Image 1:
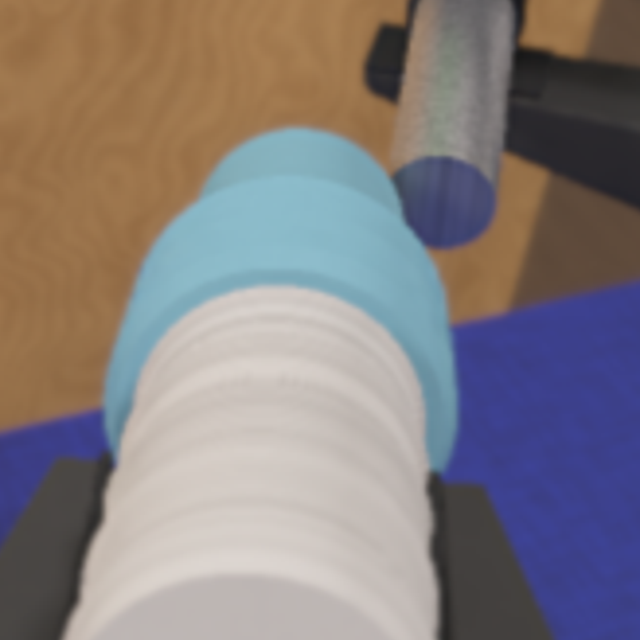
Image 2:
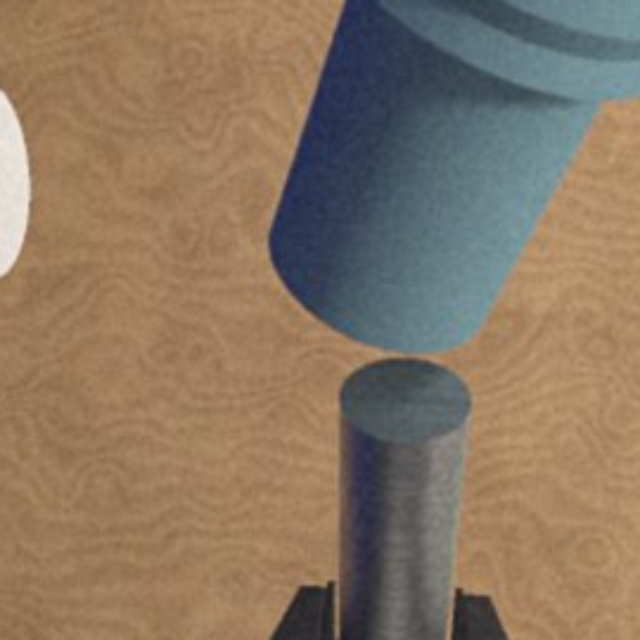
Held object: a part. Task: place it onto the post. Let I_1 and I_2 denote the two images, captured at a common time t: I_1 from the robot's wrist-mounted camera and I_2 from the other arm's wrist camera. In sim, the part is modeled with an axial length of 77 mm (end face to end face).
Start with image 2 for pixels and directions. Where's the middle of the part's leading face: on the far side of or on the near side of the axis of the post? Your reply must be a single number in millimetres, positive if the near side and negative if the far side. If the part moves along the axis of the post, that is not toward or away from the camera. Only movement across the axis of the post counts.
-11.5
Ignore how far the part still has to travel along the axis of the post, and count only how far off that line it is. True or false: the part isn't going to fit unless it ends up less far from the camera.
True
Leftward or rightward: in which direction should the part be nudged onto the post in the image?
Rightward
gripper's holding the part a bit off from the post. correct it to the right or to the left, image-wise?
to the right
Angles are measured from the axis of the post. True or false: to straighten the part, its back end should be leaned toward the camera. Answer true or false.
false
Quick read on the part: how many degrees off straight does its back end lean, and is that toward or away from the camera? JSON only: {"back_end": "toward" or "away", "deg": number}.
{"back_end": "toward", "deg": 5}
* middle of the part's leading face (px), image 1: (299,230)
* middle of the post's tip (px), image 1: (439,203)
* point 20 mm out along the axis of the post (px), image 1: (418,352)
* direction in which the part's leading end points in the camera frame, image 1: [0.06, -0.42, 0.91]
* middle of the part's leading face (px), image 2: (379,272)
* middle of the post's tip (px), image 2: (405,398)
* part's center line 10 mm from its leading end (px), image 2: (426,164)
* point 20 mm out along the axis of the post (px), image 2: (419,131)
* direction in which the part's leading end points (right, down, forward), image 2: [-0.34, 0.57, 0.75]
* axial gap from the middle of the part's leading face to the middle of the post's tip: 2.8 mm
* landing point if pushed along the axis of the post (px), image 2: (378,303)
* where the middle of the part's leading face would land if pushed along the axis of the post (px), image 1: (303,211)
